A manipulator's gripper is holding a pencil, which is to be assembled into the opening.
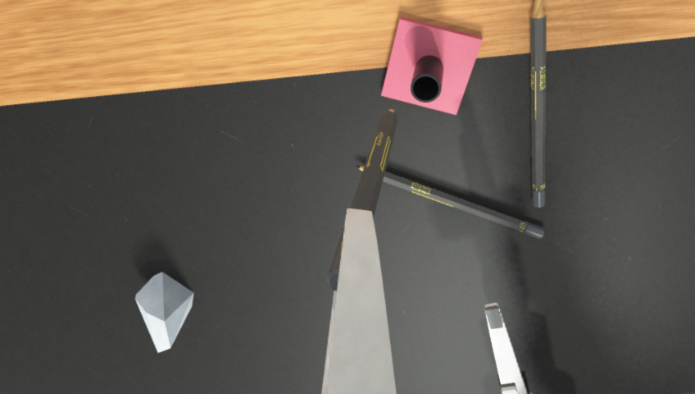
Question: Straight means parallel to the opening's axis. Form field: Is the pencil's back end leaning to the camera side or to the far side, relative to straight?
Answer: The back end leans 6° to the camera side.
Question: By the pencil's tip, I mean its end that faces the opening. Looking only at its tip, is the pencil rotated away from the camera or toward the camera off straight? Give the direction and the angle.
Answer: Away from the camera, 6°
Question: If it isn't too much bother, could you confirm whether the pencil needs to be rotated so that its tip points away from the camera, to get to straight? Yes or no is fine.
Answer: No
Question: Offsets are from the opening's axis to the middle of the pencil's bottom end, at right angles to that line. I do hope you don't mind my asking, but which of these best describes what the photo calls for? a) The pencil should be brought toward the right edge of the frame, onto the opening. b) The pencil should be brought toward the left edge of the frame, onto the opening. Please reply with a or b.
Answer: a
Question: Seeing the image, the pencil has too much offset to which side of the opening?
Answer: The left
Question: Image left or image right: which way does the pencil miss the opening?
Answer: Image left
